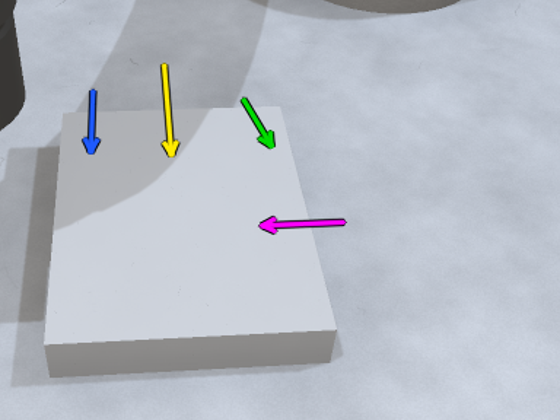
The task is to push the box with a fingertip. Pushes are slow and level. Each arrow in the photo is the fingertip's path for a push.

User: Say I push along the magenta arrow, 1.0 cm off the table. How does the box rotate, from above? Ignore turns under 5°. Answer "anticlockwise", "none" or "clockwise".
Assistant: none
